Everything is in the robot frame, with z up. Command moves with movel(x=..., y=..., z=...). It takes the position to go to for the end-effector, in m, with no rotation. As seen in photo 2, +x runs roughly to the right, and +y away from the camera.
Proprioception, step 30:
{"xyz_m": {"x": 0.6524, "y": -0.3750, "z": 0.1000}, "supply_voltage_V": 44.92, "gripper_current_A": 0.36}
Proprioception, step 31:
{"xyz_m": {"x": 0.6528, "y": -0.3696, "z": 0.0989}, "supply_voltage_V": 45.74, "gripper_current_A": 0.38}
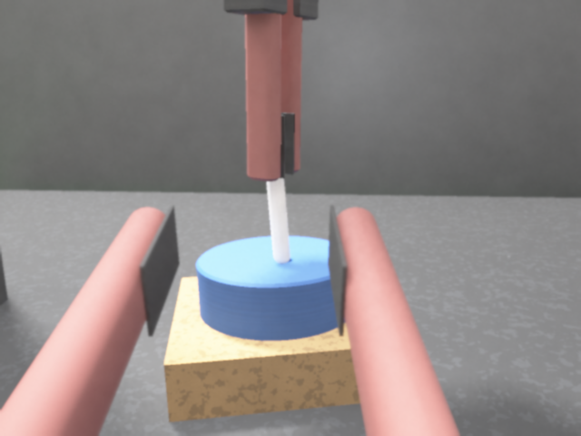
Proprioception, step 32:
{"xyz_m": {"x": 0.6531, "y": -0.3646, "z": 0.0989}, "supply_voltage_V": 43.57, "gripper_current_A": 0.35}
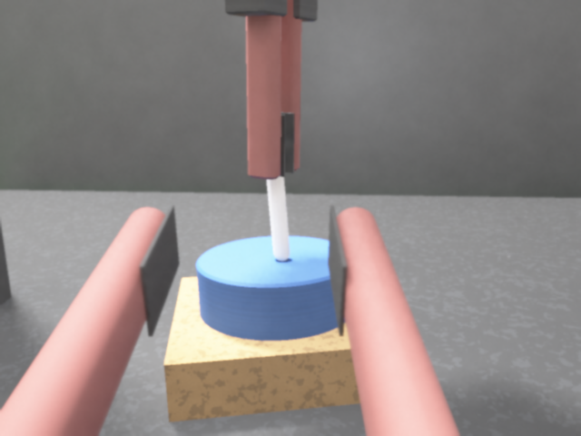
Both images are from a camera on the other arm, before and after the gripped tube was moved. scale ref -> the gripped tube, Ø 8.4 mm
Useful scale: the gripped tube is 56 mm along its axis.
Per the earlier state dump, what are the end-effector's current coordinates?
{"x": 0.6531, "y": -0.3646, "z": 0.0989}
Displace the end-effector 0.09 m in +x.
movel(x=0.7431, y=-0.3646, z=0.0989)
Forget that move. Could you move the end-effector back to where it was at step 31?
movel(x=0.6528, y=-0.3696, z=0.0989)
